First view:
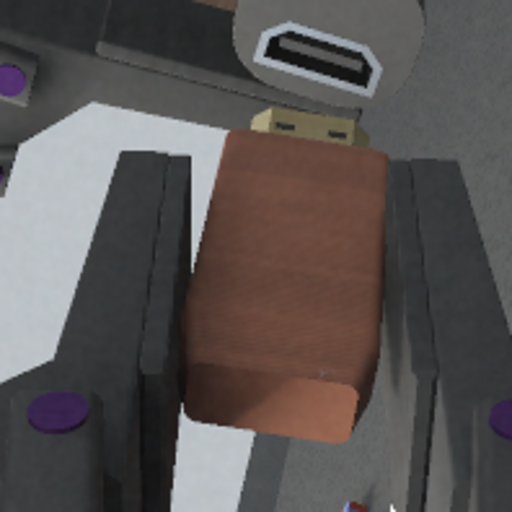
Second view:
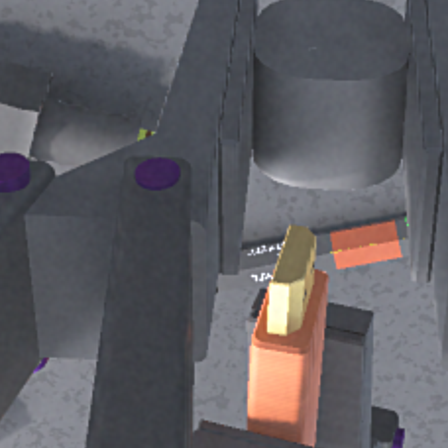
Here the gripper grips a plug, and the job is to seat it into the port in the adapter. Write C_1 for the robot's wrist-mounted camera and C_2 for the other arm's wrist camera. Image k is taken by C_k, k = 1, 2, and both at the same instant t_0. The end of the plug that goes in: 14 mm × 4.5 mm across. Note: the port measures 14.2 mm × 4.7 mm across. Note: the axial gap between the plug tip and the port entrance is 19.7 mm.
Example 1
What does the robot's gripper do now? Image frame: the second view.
Twist the plug 9° clockwise, as seen from its tail end. Then push it straight in.
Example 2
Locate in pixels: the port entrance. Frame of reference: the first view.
(320, 56)
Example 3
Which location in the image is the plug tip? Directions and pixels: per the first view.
(311, 128)
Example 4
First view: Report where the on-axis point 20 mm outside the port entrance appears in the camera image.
(311, 130)
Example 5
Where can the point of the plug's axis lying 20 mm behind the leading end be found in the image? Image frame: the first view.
(297, 222)
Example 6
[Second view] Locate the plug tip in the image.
(295, 254)
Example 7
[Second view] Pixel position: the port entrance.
(299, 136)
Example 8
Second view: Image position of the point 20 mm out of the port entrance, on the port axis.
(295, 255)
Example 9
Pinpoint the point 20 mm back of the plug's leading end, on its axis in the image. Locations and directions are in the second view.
(287, 362)
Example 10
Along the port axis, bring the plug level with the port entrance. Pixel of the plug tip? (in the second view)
(299, 137)
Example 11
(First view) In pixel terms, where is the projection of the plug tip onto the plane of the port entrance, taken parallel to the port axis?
(320, 56)
